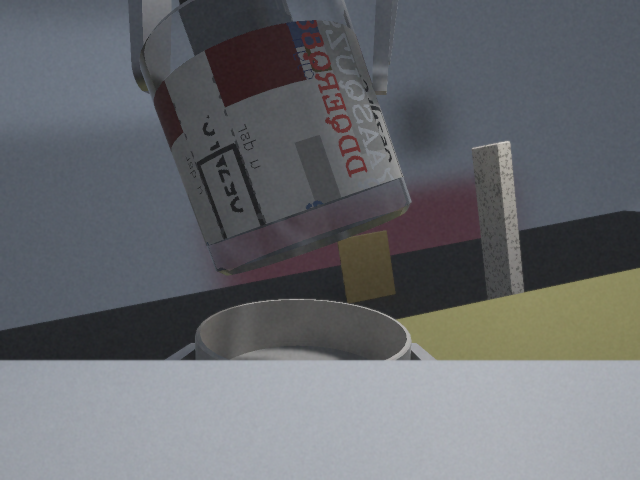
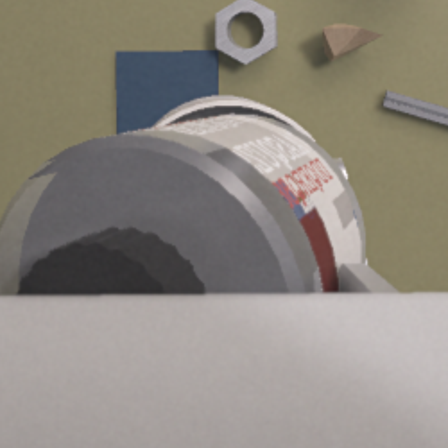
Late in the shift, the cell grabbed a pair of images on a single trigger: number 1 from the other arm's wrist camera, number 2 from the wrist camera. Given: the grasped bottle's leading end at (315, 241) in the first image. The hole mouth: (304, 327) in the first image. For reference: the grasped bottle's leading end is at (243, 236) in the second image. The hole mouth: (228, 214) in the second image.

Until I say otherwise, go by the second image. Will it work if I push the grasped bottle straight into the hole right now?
Not yet. Swing the grasped bottle's rear end 22 degrees right, pivoting on its leading end. Shift the grasped bottle 2.6 mm left. Then guide it straight in.
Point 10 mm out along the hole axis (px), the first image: (305, 296)
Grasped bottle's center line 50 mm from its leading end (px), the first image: (259, 83)
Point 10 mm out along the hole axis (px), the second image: (230, 221)
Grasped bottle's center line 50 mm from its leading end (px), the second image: (161, 294)
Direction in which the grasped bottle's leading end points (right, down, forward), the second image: [0.34, 0.00, 0.94]
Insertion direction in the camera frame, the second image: [-0.03, 0.00, 1.00]
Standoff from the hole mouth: 27.5 mm
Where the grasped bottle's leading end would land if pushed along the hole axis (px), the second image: (237, 214)
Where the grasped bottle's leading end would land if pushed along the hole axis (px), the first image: (312, 327)
